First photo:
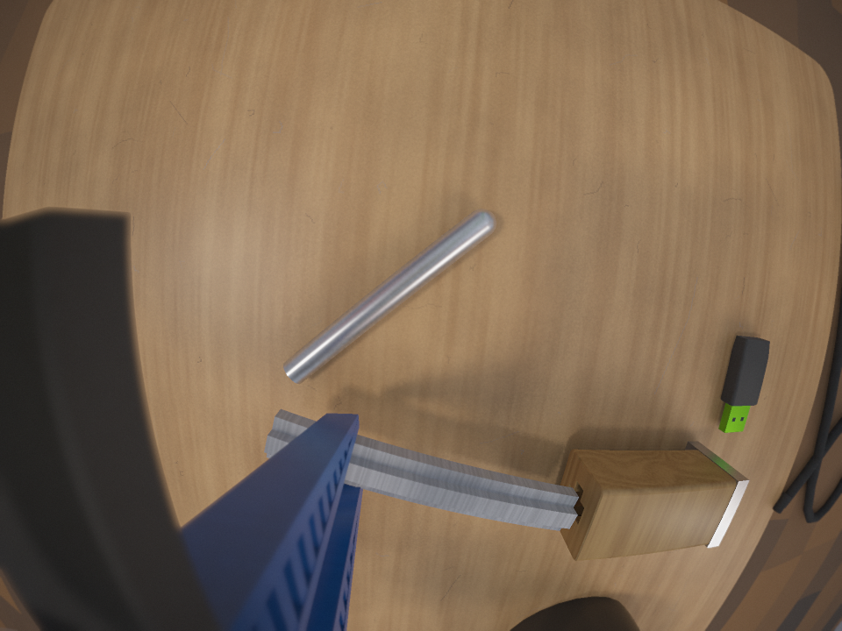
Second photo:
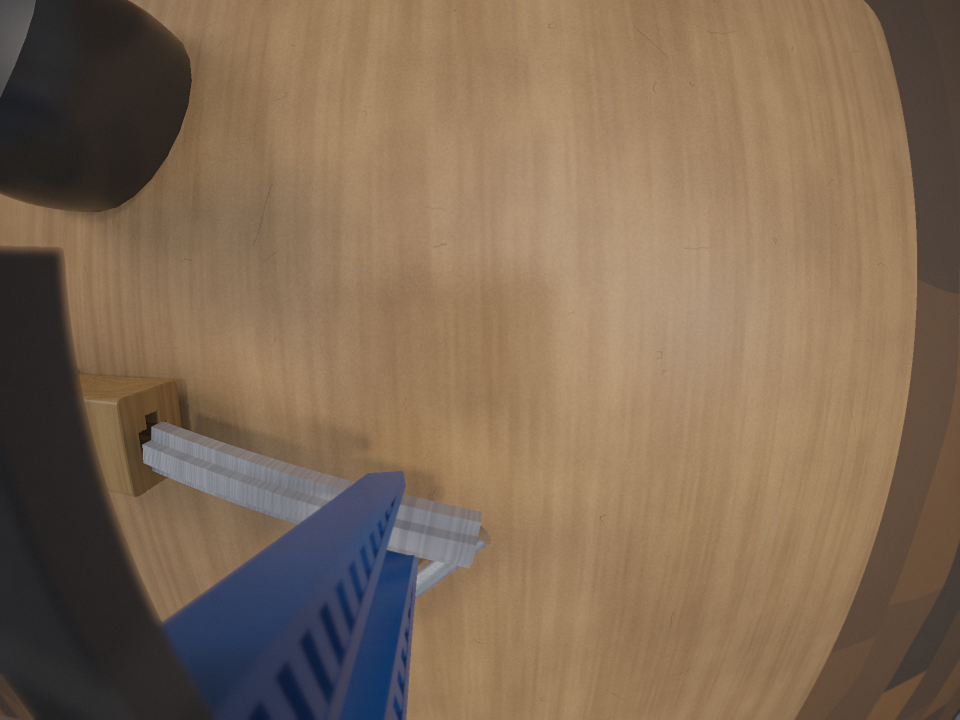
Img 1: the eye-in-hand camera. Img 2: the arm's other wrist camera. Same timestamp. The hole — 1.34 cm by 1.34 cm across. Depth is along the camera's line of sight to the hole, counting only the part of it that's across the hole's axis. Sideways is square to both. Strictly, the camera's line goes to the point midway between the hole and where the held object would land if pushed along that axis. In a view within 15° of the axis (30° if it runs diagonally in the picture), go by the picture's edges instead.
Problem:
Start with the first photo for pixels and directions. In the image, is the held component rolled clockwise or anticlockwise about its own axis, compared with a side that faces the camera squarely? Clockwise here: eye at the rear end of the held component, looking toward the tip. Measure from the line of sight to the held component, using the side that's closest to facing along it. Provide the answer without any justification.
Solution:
clockwise
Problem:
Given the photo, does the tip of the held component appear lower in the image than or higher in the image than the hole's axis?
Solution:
lower
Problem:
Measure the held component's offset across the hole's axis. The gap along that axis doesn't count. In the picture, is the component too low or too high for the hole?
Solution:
It's too low in the picture.
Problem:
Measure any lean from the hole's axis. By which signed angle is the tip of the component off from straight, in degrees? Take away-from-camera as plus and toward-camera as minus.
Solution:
+7°
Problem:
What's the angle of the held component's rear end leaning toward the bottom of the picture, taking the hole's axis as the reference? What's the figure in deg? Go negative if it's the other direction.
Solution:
-8
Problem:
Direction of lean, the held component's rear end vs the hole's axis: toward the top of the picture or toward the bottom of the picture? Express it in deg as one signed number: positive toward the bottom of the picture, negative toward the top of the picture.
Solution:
-8
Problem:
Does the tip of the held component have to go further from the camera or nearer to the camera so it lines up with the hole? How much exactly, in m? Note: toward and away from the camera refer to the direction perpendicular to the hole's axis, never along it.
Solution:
0.0042 m further
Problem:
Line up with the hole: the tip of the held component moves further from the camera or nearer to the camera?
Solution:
further
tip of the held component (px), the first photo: [566, 509]
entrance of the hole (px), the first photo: [573, 503]
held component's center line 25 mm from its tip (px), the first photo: [492, 495]
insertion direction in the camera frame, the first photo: [0.99, 0.13, 0.03]
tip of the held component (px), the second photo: [157, 446]
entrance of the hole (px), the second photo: [155, 436]
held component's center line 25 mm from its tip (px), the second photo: [231, 473]
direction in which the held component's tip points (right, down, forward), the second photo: [-0.98, -0.22, -0.01]
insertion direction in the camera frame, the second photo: [-1.00, -0.03, 0.01]
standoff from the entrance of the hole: 0.0044 m
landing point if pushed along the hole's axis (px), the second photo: [146, 444]
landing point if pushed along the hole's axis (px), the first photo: [579, 509]
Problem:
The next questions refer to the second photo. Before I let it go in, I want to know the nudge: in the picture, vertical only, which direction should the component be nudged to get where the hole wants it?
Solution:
Up
